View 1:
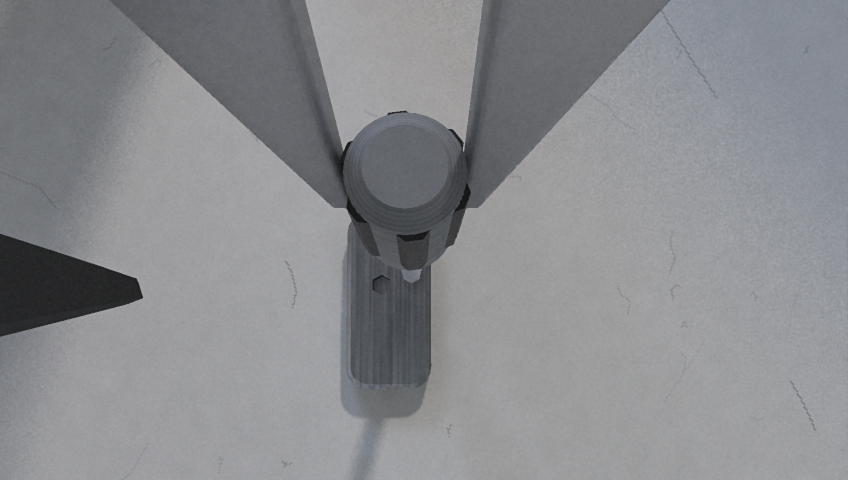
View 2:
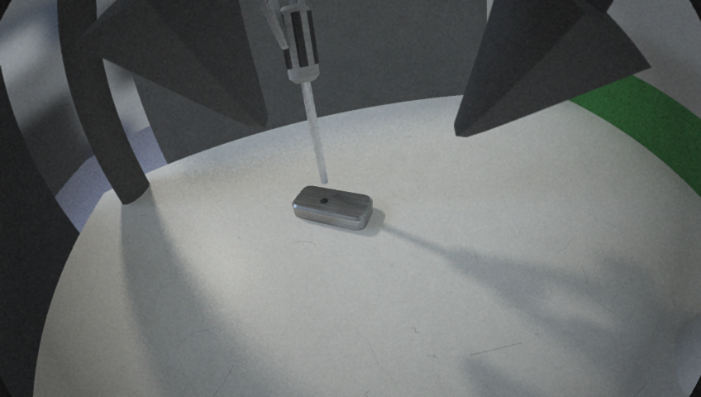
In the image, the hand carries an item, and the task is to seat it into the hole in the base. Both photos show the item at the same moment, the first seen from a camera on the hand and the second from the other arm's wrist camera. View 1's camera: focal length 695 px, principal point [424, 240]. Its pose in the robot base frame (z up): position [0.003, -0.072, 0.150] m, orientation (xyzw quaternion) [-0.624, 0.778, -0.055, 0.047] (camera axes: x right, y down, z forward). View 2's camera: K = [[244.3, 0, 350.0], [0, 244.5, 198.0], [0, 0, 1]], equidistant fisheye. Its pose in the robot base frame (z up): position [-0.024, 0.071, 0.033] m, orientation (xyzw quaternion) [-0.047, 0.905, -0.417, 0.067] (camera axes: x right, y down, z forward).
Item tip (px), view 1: [411, 274]
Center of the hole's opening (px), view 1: [381, 284]
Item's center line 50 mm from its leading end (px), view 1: [410, 249]
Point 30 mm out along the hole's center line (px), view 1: [374, 276]
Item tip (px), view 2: [324, 182]
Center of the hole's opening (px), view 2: [324, 200]
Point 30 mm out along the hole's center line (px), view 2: [317, 167]
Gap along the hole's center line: 9.2 mm
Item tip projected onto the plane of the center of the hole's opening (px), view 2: [326, 191]
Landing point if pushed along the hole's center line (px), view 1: [412, 276]

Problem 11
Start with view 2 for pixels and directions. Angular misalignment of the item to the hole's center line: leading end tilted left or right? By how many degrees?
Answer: Right, 1°

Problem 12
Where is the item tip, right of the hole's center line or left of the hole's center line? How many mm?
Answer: Right, 3.3 mm

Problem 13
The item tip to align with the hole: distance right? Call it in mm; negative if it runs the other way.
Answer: -3.3

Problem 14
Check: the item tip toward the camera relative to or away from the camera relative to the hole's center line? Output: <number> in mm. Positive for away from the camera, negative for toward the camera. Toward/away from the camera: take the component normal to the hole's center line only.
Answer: +10.3

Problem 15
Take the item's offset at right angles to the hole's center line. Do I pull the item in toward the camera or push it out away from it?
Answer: Pull it in toward the camera, 10.3 mm.

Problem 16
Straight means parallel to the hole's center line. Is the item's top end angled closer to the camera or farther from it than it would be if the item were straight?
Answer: It's angled farther from the camera.
